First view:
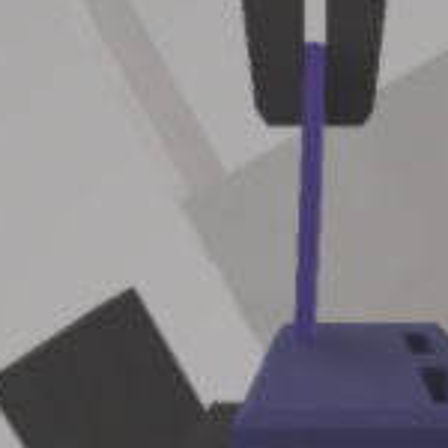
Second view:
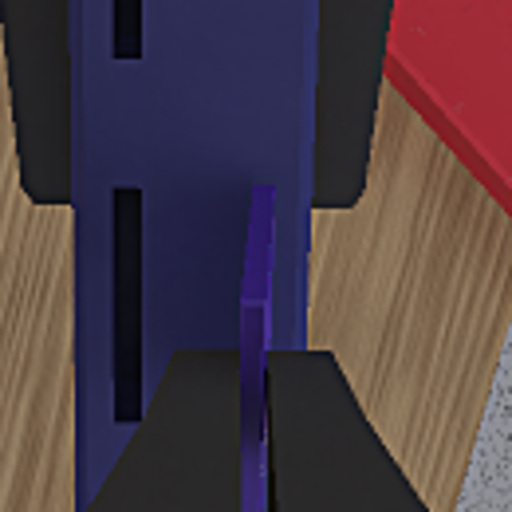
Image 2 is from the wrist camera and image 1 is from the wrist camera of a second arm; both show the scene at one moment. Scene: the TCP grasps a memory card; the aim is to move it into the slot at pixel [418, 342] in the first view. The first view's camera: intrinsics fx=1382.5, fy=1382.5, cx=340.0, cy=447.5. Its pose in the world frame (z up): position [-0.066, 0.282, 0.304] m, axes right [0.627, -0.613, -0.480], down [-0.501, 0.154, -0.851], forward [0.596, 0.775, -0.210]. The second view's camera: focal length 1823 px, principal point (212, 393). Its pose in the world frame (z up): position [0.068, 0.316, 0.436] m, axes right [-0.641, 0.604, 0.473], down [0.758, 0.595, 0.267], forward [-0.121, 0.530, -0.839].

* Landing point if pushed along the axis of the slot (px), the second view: (261, 297)
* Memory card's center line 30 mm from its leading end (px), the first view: (316, 77)
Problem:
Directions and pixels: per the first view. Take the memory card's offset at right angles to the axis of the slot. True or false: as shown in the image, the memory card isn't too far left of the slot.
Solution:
False
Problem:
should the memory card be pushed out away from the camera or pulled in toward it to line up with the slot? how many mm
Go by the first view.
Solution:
pushed out away from the camera, 1.6 mm
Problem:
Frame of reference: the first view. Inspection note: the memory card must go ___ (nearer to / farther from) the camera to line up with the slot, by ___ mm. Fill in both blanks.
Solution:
Farther from, 1.6 mm
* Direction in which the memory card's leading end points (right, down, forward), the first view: [-0.04, 0.99, 0.12]
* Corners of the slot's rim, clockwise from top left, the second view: (112, 187), (141, 188), (141, 423), (113, 423)
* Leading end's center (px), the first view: (305, 336)
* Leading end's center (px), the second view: (261, 300)
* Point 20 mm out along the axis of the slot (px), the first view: (419, 171)
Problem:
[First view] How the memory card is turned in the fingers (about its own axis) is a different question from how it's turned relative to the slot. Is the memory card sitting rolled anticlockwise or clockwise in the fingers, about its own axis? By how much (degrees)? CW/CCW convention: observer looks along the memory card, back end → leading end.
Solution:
0°
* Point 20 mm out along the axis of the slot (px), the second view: (115, 377)
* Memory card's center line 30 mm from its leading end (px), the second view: (251, 426)
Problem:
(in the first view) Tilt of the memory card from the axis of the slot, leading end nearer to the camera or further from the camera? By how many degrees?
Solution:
Nearer, 3°
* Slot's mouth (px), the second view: (127, 308)
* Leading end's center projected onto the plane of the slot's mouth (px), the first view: (305, 343)
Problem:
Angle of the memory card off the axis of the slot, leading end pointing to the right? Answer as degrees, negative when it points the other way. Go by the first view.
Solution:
-2
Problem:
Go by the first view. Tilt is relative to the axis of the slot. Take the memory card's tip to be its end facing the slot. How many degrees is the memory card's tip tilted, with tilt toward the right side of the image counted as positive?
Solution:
-2°
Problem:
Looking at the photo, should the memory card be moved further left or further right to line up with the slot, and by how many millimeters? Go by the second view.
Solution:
Further left, 13.3 mm
